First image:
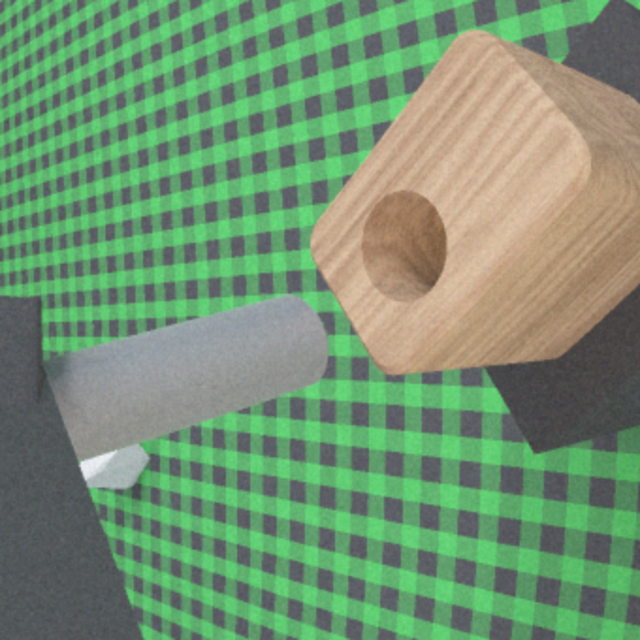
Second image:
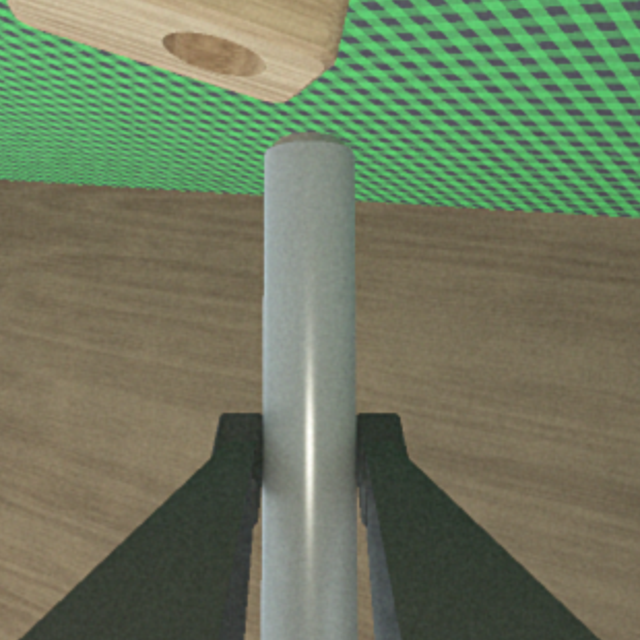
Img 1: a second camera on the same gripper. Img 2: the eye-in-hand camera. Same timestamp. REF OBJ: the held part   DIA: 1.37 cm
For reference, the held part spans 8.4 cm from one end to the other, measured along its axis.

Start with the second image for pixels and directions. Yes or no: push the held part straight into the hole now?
No. Tilt the held part's tail end 12° to the left and 3° further from the camera, pivoting on its leading end. Move the held part 17.2 mm to the left. Then slide it straight in.
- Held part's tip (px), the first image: x=306, y=337
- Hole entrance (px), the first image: x=402, y=246
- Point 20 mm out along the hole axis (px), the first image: x=308, y=240
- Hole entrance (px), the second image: x=214, y=55
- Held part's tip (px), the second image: x=309, y=142
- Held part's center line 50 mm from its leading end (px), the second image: x=309, y=474
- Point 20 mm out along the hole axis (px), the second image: x=183, y=180
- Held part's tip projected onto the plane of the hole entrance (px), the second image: x=323, y=82
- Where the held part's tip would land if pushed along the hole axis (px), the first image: x=349, y=335
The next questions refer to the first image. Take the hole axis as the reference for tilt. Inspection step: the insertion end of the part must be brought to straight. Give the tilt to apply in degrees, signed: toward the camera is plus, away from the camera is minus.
-5°
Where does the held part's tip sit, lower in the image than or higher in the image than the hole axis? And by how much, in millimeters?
Lower, 13.4 mm
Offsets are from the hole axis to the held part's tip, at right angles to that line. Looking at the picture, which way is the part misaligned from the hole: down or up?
Down
